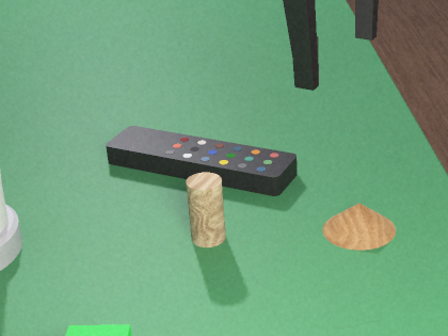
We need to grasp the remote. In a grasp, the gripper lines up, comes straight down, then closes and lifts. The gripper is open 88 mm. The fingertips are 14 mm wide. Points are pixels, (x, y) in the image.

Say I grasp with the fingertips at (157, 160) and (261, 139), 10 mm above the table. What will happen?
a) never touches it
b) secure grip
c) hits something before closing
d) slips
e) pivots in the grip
c
